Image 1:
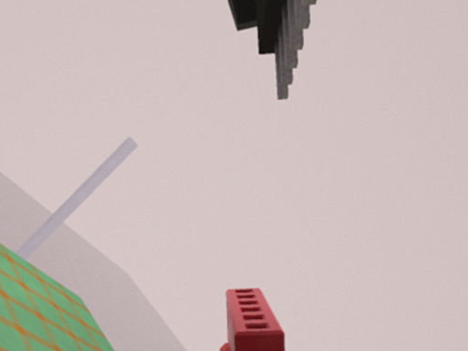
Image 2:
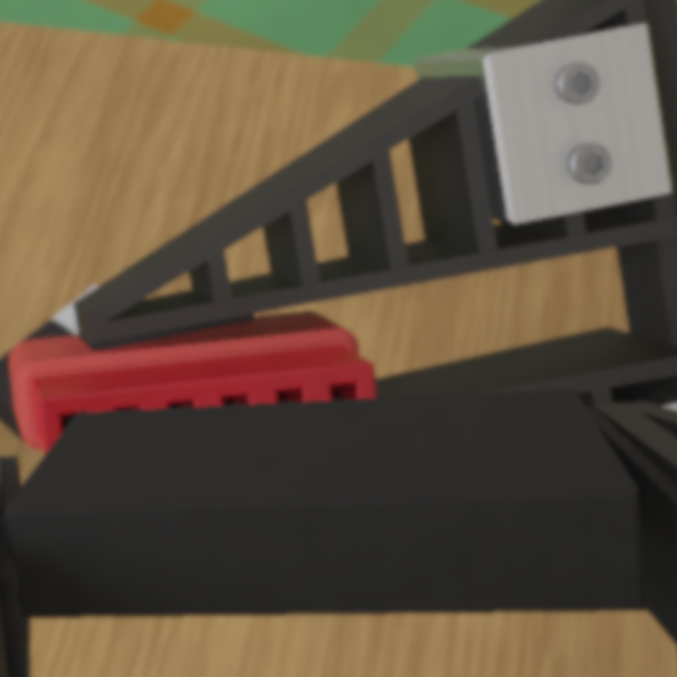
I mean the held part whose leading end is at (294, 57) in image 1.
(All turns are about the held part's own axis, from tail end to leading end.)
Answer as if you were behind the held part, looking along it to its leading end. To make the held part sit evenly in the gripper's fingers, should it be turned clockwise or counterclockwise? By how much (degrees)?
0°
